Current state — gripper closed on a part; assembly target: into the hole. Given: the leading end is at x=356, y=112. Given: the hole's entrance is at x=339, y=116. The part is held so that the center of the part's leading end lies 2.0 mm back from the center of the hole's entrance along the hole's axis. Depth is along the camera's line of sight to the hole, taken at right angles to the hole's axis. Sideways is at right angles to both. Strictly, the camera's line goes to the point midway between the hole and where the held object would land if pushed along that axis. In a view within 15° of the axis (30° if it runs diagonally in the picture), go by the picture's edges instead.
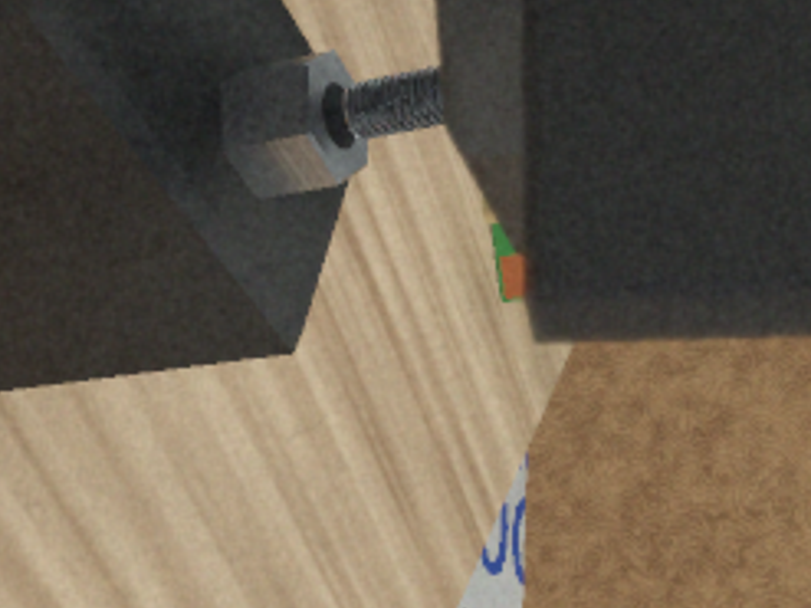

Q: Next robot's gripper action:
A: It's lined up and straight, so push it straight in.
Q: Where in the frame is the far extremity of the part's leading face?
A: x=368, y=109
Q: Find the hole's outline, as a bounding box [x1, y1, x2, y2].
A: [322, 82, 356, 149]
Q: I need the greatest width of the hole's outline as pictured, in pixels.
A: 69 px
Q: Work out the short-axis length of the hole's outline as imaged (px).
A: 31 px
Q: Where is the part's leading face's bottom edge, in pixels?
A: x=362, y=140
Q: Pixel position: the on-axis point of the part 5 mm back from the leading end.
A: x=398, y=103
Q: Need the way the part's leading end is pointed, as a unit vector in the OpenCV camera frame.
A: [-0.91, 0.06, 0.40]
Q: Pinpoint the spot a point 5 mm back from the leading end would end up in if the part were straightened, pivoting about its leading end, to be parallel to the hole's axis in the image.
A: x=398, y=103
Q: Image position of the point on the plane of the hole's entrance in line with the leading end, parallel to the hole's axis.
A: x=339, y=115
